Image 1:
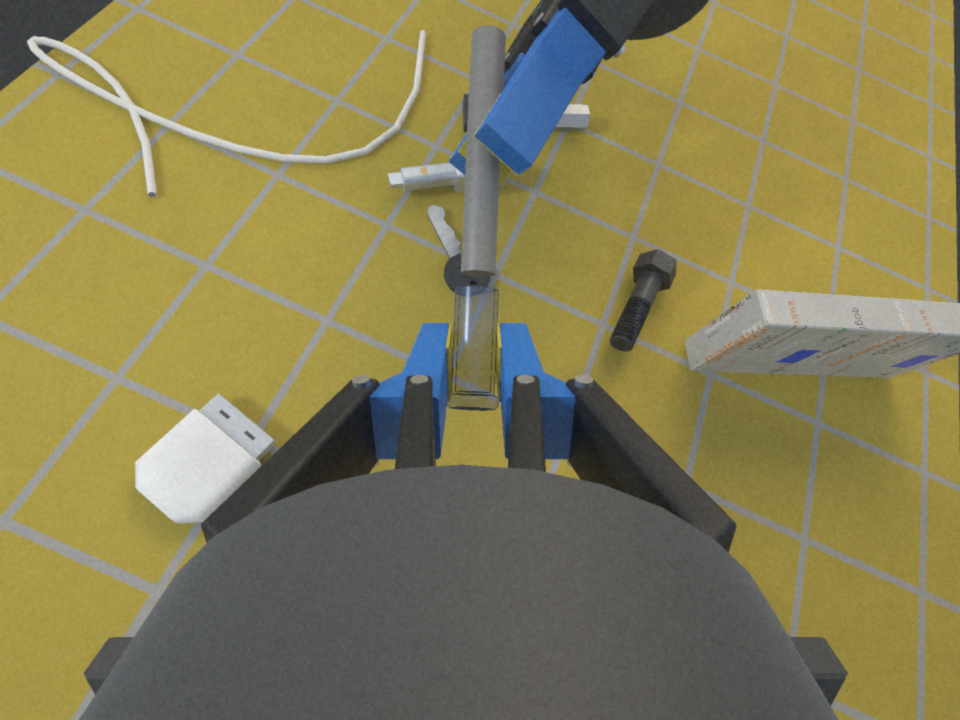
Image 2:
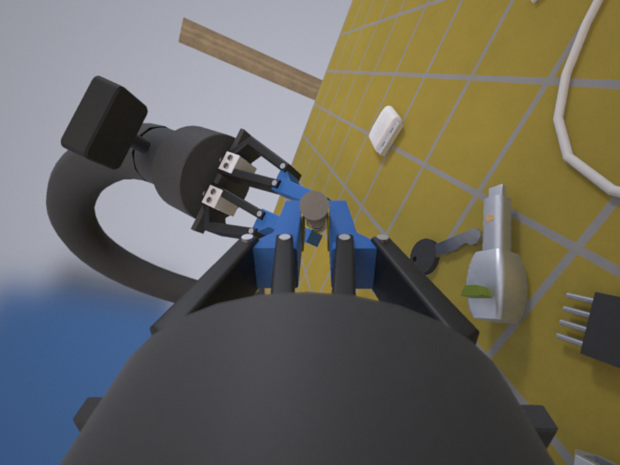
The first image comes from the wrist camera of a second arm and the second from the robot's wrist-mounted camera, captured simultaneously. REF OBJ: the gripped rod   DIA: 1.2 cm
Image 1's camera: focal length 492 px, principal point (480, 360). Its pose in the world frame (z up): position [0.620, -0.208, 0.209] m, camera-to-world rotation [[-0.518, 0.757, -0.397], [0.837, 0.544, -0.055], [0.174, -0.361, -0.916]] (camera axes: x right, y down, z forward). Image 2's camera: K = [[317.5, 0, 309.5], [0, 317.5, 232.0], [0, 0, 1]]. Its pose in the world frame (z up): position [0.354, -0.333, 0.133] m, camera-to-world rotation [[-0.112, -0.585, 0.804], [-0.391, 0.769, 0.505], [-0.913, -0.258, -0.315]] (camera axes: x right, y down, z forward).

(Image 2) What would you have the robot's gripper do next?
It's lined up and straight, so push it straight in.
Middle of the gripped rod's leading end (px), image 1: (478, 273)
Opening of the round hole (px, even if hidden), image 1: (477, 289)
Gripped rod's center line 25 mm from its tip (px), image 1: (481, 202)
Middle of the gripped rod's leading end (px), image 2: (317, 218)
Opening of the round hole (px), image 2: (317, 219)
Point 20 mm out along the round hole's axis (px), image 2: (316, 217)
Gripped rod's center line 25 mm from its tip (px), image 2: (316, 216)
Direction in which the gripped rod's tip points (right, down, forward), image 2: [0.04, 0.02, 1.00]
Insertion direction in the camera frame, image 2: [0.03, 0.02, 1.00]
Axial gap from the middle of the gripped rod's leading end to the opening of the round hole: 5 mm
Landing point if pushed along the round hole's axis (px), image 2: (317, 219)
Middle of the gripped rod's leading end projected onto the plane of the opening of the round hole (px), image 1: (477, 289)
